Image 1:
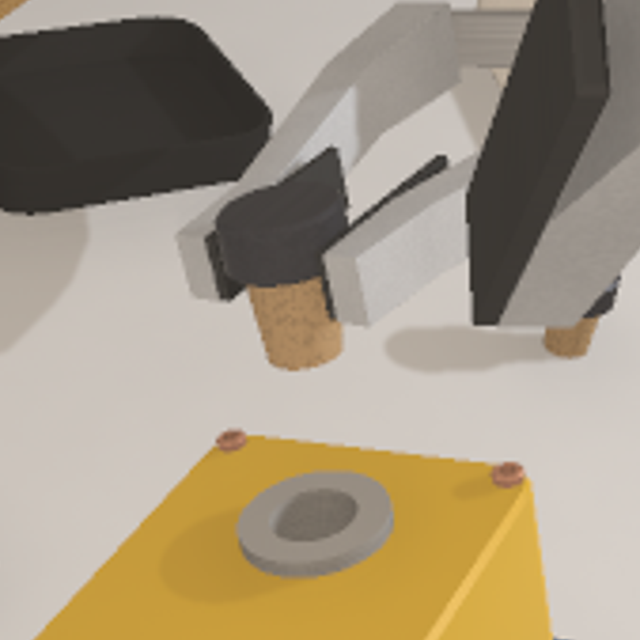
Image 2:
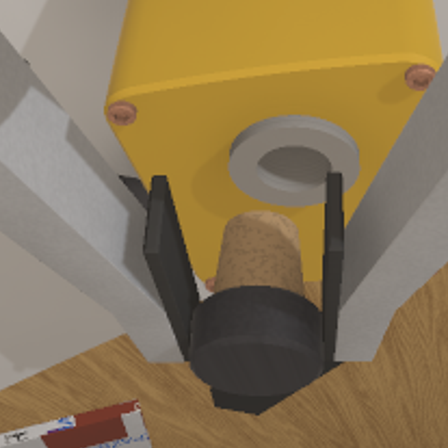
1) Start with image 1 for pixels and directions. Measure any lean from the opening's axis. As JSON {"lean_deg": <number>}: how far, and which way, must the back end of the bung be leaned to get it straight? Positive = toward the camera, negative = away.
{"lean_deg": 2.0}
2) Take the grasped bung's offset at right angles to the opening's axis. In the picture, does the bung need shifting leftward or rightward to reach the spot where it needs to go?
It needs shifting leftward.
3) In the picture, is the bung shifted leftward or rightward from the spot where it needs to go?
It's shifted rightward.
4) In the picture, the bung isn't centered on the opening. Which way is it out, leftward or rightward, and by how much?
Rightward, 6 mm
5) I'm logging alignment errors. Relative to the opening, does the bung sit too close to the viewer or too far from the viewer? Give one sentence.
It sits too far from the viewer.
